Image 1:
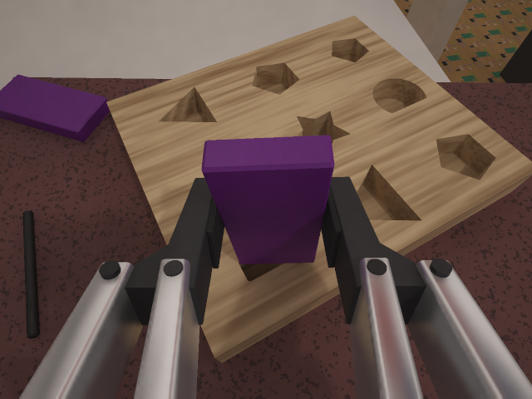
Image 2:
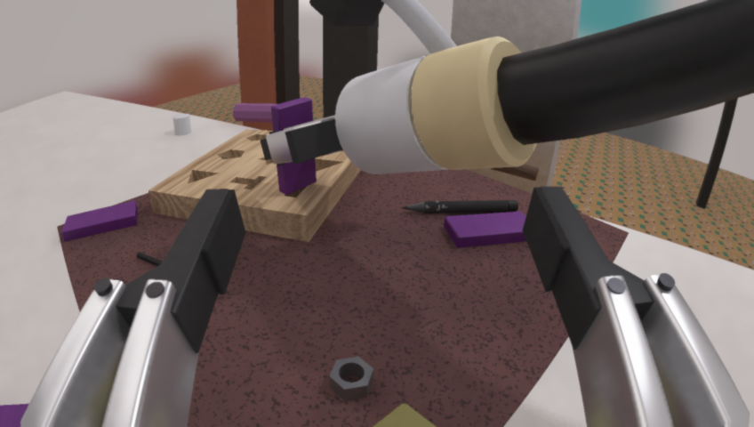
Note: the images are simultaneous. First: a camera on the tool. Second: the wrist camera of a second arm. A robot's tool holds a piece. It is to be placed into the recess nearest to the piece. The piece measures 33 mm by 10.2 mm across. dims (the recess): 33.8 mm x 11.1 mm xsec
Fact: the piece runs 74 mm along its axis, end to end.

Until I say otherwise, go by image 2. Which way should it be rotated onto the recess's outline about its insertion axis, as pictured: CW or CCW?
CCW
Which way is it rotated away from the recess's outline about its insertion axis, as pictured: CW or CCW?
CW
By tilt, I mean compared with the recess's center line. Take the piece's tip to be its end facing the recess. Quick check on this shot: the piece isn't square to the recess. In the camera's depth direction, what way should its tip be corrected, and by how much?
Toward the camera, 3°
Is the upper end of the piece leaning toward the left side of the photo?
Yes
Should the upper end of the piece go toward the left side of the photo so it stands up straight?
No
